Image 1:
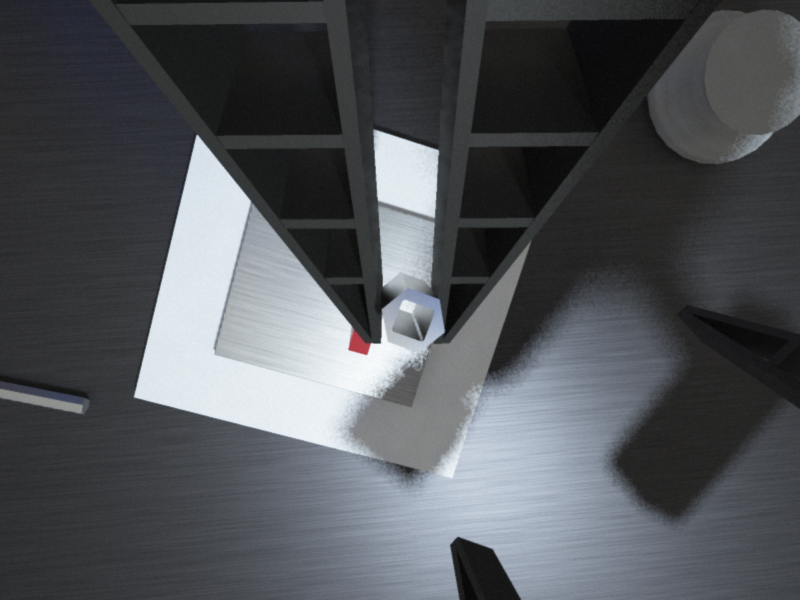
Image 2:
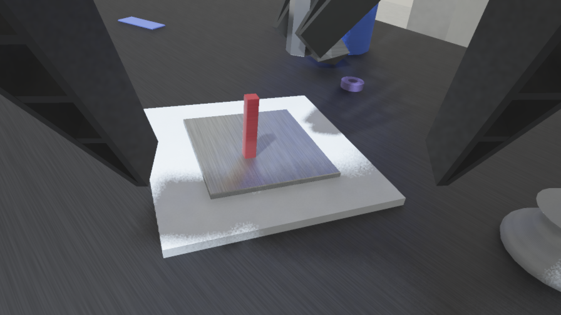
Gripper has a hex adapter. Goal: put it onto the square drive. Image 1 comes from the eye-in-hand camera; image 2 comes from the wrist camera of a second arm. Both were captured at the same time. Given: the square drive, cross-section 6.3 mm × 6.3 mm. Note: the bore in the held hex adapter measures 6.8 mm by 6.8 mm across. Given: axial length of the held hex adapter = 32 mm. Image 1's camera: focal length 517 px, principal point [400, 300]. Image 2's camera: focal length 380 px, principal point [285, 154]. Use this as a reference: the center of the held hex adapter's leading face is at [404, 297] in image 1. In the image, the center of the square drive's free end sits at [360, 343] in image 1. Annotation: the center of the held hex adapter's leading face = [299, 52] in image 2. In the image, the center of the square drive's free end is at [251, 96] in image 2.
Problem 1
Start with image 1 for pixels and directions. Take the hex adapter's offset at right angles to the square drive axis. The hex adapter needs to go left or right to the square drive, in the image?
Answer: Left

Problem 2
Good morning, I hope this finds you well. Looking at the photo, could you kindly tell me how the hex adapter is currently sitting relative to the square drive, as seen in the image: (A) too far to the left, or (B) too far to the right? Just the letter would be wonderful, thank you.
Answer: B

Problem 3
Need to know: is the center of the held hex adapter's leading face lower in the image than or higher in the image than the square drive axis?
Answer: Higher

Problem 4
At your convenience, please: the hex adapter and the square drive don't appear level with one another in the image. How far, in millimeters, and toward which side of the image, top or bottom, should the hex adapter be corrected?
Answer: Toward the bottom, 18 mm

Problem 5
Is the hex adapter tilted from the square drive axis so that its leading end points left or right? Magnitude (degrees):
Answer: 1° right

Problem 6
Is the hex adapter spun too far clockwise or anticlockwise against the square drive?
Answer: clockwise

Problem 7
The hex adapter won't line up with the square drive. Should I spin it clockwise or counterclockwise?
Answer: Spin it 4° counterclockwise.

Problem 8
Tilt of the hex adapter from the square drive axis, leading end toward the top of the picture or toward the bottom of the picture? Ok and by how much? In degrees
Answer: 0°
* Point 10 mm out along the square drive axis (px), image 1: [360, 351]
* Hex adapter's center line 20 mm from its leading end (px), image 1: [409, 310]
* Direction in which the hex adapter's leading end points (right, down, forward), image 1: [-0.04, -0.15, 0.99]
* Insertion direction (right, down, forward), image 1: [-0.06, -0.16, 0.99]
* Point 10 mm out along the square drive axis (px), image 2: [252, 77]
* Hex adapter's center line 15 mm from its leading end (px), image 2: [302, 20]
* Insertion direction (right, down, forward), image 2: [-0.09, 0.84, 0.54]
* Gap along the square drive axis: 24 mm
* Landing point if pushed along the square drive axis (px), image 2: [294, 98]
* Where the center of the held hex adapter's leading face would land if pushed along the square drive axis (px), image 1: [399, 285]

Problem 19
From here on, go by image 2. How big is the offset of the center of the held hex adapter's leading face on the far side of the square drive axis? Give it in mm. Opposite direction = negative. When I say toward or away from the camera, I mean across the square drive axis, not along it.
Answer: 2

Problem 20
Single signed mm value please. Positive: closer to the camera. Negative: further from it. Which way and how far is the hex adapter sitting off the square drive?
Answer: -2
